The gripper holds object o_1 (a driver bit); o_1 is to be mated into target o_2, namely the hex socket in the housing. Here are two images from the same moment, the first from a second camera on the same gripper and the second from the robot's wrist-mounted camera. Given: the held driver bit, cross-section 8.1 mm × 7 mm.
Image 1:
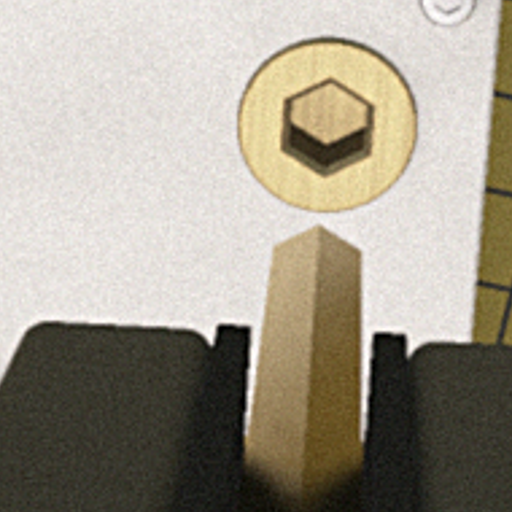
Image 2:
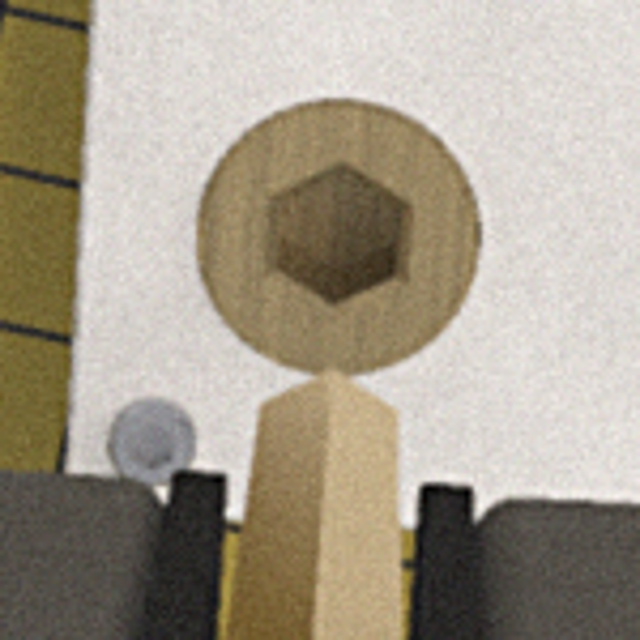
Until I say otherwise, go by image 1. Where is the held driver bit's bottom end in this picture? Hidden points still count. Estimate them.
[316, 270]

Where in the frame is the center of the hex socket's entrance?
[327, 127]

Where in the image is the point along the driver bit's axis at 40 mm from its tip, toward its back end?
[300, 498]

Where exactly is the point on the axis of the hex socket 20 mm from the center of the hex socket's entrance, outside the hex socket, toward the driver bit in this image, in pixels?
[323, 186]

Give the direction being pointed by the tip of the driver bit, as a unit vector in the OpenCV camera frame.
[-0.09, -0.22, 0.97]

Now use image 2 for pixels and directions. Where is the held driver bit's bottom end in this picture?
[327, 442]

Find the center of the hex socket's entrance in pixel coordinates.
[338, 242]

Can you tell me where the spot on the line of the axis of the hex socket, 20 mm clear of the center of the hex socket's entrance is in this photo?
[332, 329]

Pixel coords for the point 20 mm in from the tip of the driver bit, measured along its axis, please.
[317, 585]

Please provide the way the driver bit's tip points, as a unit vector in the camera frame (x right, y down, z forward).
[-0.10, -0.18, 0.98]

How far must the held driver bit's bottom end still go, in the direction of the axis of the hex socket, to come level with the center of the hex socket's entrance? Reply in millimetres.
41.6 mm

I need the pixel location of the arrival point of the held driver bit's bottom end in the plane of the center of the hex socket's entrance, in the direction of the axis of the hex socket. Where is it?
[341, 237]

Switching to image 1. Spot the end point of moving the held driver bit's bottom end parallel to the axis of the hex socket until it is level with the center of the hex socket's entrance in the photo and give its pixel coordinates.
[325, 130]

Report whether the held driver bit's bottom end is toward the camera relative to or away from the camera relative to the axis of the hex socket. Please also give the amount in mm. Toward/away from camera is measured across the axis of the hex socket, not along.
away, 0.3 mm

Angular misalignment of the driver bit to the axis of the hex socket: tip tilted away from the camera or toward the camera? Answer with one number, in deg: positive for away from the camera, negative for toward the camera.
0

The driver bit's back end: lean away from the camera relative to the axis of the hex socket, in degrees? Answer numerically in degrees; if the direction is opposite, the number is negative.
0
